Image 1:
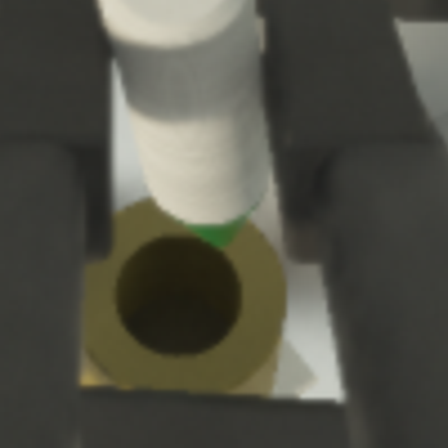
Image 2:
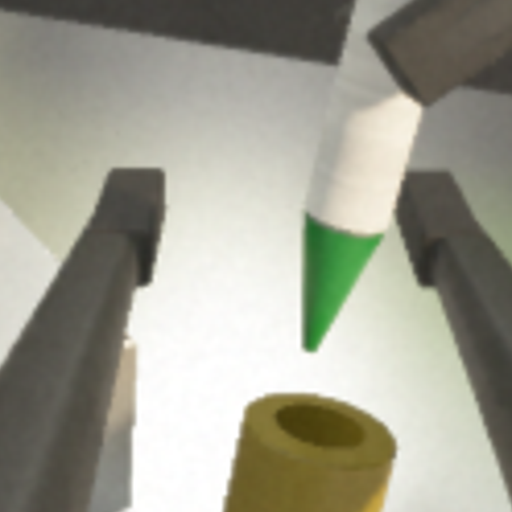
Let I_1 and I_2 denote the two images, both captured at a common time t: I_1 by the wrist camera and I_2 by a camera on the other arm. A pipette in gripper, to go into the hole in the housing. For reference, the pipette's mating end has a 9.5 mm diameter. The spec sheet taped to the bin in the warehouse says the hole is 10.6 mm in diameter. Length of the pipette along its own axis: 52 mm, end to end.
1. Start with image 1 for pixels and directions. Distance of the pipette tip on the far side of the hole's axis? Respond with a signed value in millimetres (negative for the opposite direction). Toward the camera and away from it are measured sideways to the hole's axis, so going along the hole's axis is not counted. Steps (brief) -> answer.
Image 1: tip at (221, 236), hole at (178, 295)
Image 2: tip at (308, 350), hole at (320, 425)
Let g be the gap along the axis, d the offset away from image 1's camera, and s the offset to the right in image 1
s ≈ 3.2 mm
In image 1 it looks 4.9 mm out along the axis: 0.31 g + 0.95 d - 0.02 s = 4.9
In image 2 it looks 8.0 mm out along the axis: 0.91 g - 0.08 d + 0.41 s = 8.0
Solving: g = 7.6 mm, d = 2.7 mm
So: 2.7
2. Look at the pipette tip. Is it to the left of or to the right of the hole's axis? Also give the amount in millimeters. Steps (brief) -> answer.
Tip at (221, 236), hole at (178, 295)
Gap along the axis ≈ 7.5 mm
Pushed straight in, it lands at (219, 266)
Its miss has a component of 38.4 px right
Scale that way ≈ 12.03 px/mm
Offset = 38.4 / 12.03 = 3.2 mm
So: 3.2 mm right
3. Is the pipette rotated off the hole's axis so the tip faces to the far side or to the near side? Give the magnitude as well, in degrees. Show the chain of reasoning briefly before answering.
Tip at (221, 236)
30 mm back along its center line: (196, 100)
If it were straight, that would be at (235, 92)
The difference has a component of 10.4 px to the near side
At about 13.2 px/mm, that's 10.4 / 13.2 = 0.8 mm
Its rear end leans asin(0.8 / 30) = 2° that way, so its tip points to the far side
So: 2° to the far side
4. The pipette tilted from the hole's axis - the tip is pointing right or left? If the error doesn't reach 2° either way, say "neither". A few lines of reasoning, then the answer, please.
Tip at (221, 236)
30 mm back along its center line: (196, 100)
If it were straight, that would be at (235, 92)
The difference has a component of 37.5 px left
At about 14.29 px/mm, that's 37.5 / 14.29 = 2.6 mm
Its rear end leans asin(2.6 / 30) = 5° that way, so its tip points right
So: Right
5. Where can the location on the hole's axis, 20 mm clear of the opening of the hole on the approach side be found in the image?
(182, 211)
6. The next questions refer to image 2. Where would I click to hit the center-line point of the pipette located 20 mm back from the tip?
(351, 192)
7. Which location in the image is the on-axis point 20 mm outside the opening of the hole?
(358, 262)
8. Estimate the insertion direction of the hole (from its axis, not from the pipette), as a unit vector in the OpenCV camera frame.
[-0.20, 0.96, 0.19]
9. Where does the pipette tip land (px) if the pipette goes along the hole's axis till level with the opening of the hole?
(295, 409)
